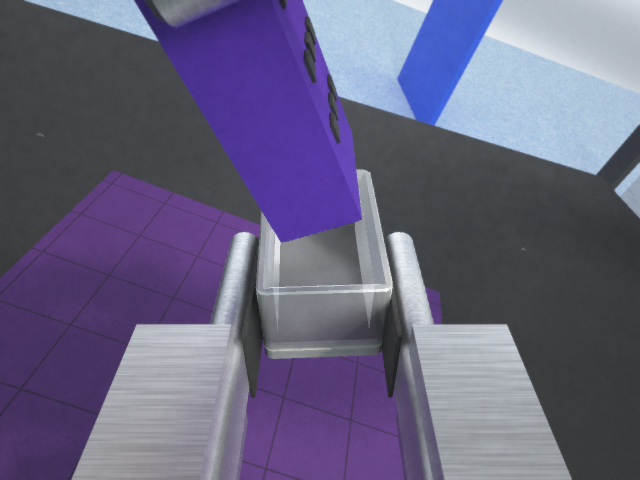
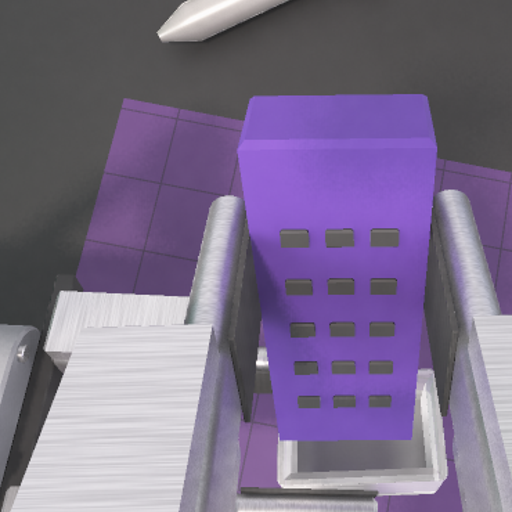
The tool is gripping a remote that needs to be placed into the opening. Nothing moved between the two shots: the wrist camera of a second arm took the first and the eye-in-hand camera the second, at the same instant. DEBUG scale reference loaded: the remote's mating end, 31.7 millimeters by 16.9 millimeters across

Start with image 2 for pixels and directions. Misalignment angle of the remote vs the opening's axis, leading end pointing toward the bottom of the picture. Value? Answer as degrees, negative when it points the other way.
21
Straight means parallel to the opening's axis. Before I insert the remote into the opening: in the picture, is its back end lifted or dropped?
Lifted
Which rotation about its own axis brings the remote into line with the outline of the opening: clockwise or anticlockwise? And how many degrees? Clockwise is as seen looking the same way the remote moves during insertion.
Anticlockwise, 2°
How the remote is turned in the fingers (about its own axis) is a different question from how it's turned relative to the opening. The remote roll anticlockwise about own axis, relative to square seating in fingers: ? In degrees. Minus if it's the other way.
-2
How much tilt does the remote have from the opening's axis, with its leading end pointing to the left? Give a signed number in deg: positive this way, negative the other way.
0
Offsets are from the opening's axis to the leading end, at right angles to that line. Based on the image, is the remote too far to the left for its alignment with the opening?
Yes
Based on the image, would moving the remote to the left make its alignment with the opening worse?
Yes
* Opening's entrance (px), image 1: (320, 222)
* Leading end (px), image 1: (321, 186)
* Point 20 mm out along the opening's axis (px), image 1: (320, 153)
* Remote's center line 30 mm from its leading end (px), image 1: (262, 59)
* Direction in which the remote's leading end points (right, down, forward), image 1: [0.35, 0.67, 0.66]
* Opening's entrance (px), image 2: (360, 424)
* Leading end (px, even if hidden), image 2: (345, 412)
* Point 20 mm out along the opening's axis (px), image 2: (359, 406)
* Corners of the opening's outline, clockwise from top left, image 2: (291, 386), (425, 381), (433, 466), (290, 471)
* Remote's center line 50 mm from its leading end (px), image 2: (341, 267)
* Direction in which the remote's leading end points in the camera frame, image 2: [0.01, 0.77, 0.64]
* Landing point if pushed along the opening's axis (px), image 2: (347, 425)
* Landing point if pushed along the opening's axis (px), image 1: (321, 232)
